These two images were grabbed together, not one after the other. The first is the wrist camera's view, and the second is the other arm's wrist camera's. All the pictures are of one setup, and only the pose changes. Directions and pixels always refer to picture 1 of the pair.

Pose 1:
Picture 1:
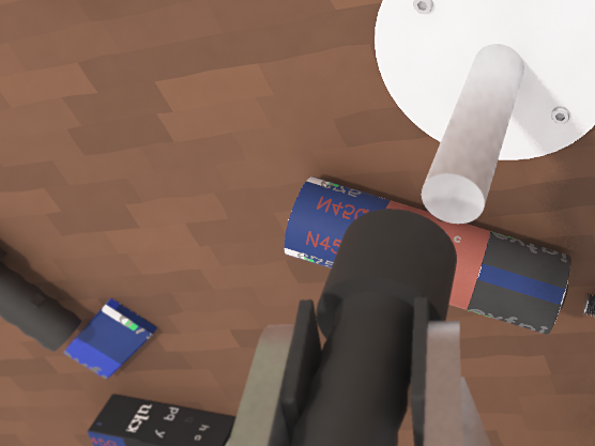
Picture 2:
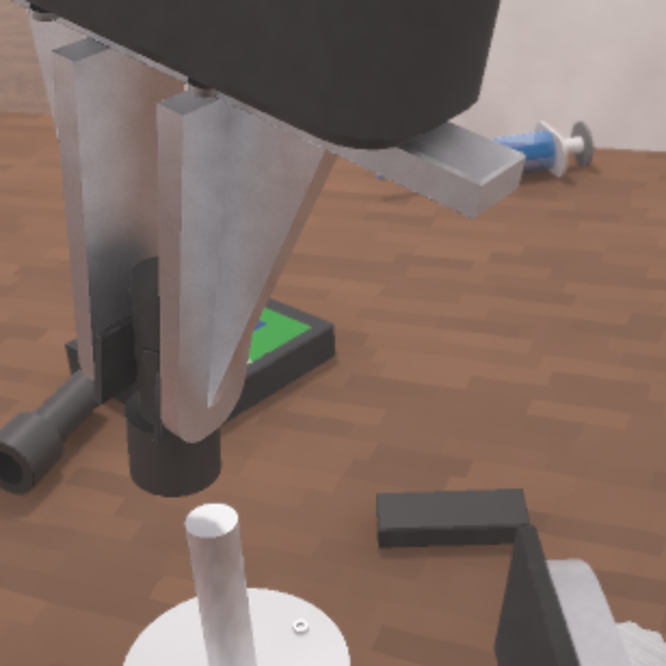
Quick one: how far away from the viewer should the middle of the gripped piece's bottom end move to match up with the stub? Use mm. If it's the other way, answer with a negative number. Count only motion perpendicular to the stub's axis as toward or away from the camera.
-4.0

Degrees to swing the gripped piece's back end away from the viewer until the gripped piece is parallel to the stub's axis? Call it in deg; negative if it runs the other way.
3
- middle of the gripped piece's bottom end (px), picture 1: (399, 253)
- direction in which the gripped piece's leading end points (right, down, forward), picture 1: [0.11, -0.58, 0.81]

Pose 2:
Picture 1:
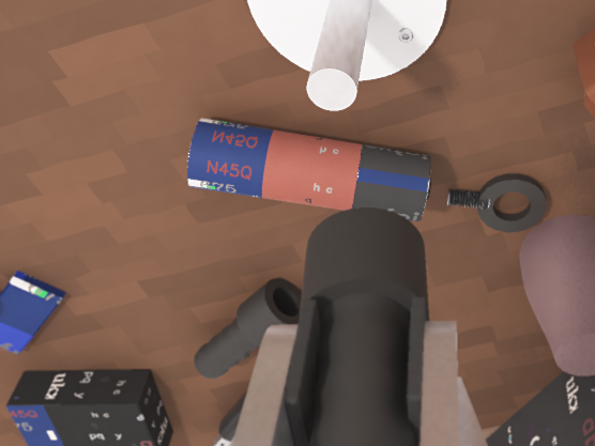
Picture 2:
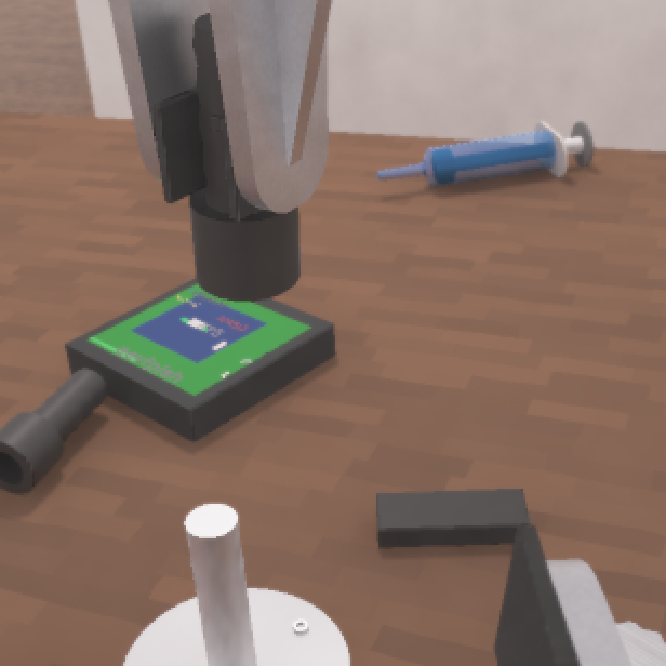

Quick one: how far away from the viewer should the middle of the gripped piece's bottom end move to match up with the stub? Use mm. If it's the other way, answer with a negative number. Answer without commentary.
8.8
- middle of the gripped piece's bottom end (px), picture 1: (366, 250)
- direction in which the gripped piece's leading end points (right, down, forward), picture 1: [-0.10, -0.61, 0.78]

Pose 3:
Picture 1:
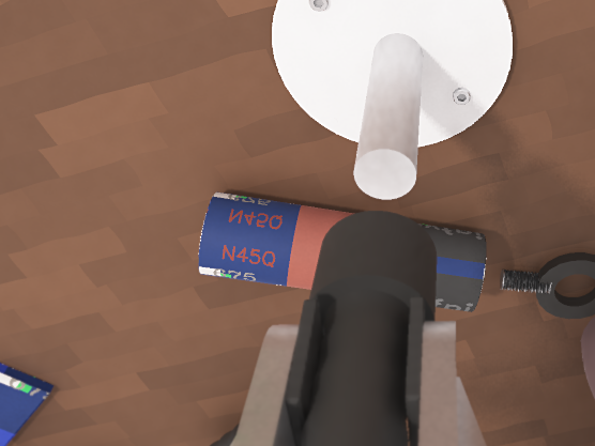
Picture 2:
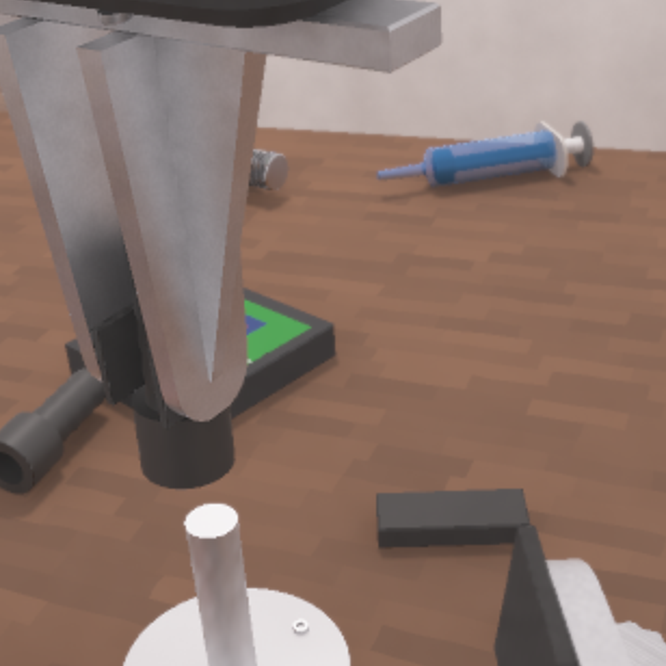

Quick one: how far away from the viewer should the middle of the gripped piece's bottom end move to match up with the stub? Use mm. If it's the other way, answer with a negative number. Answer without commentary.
-3.8

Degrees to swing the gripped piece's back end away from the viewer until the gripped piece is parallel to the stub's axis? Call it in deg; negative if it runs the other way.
2
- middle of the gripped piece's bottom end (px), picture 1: (379, 256)
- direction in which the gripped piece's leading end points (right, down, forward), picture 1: [-0.02, -0.55, 0.84]

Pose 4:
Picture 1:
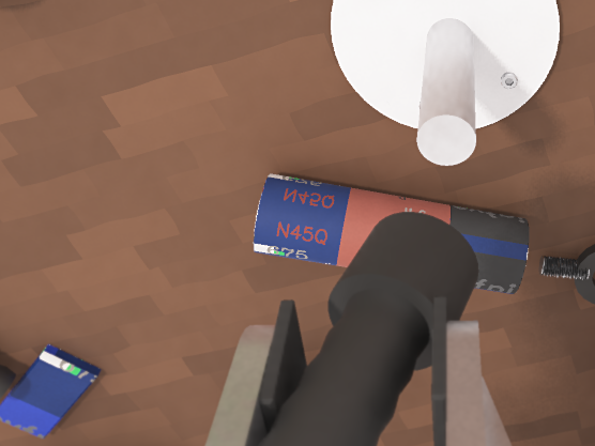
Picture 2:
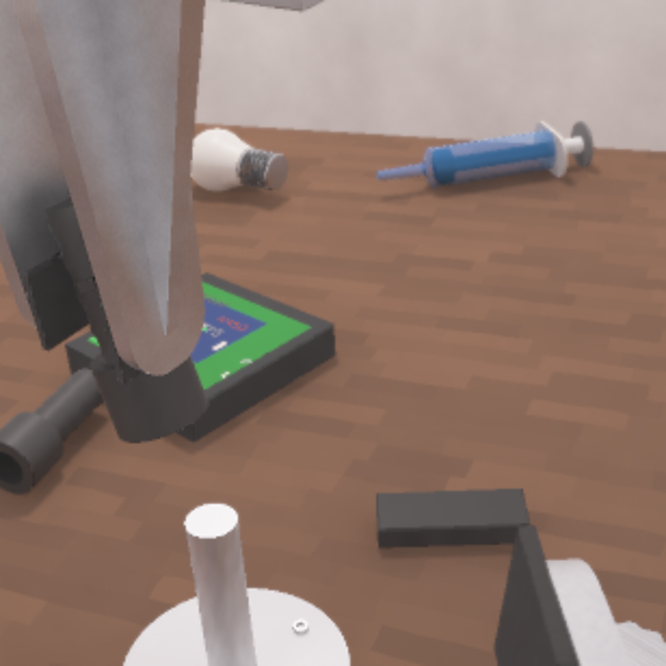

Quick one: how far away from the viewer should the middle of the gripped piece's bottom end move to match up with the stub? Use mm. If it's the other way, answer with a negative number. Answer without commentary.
-5.8

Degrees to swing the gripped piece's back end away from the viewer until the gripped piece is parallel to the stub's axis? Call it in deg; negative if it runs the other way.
-1
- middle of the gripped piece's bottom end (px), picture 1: (423, 258)
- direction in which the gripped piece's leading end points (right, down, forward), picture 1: [0.28, -0.53, 0.80]

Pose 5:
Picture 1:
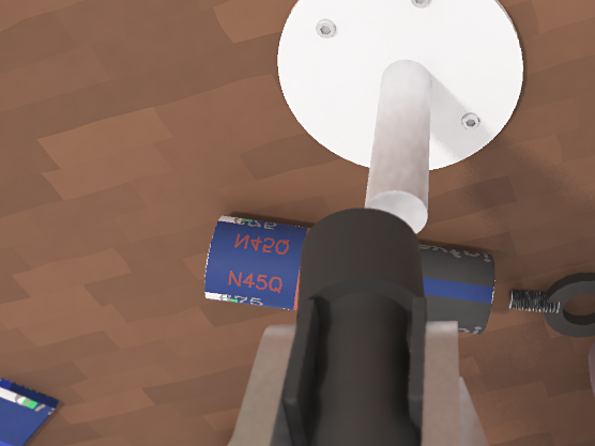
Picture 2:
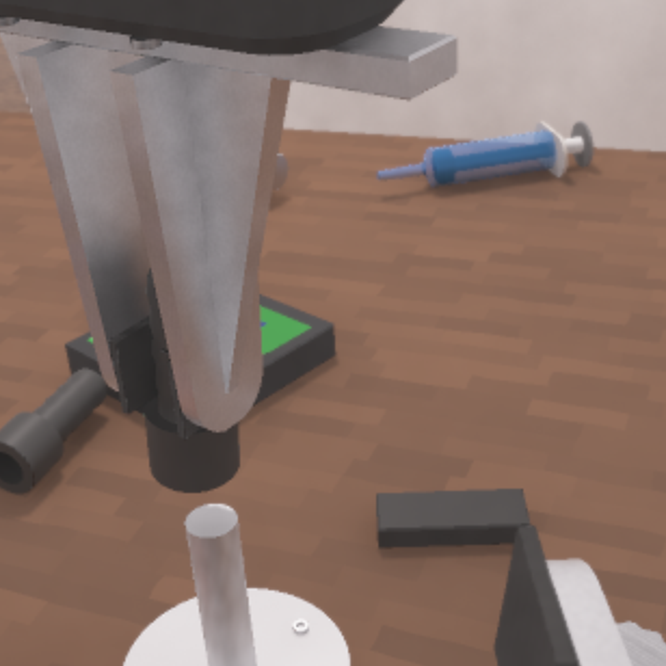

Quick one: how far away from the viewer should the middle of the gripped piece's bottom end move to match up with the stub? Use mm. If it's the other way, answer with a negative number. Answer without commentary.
1.6
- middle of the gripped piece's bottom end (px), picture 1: (361, 251)
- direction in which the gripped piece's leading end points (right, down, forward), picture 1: [-0.13, -0.61, 0.78]

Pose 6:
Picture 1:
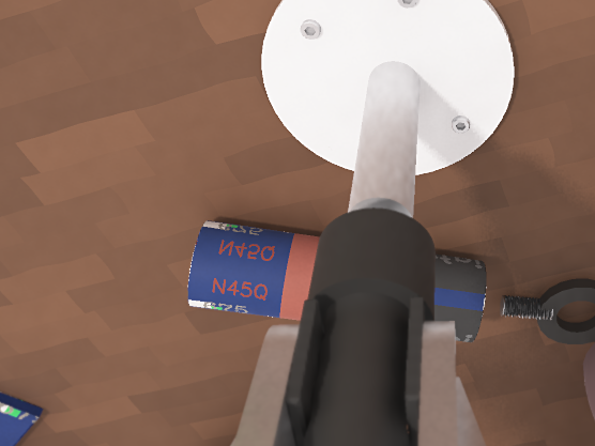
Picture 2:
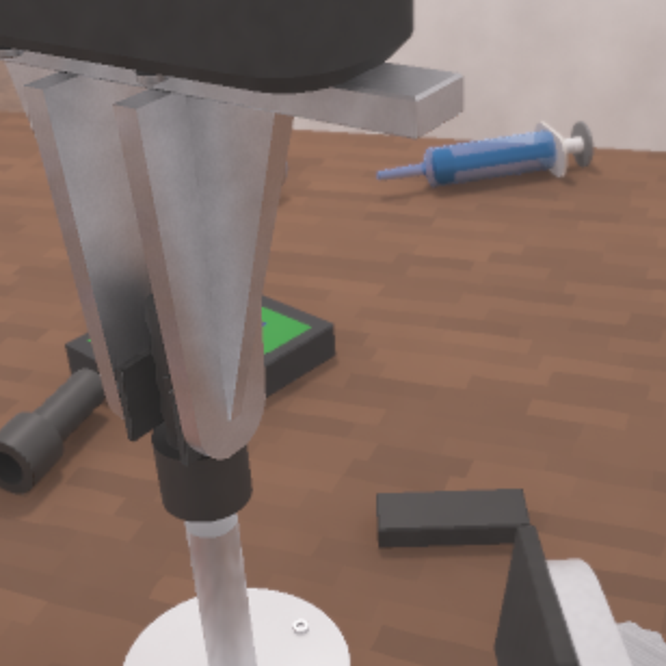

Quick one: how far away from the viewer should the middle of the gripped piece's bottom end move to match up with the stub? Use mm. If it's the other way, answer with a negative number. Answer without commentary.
0.0

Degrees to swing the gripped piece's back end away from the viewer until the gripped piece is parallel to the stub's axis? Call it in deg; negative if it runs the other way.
0
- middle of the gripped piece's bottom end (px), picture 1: (377, 251)
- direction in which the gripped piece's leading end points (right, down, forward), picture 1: [-0.03, -0.60, 0.80]
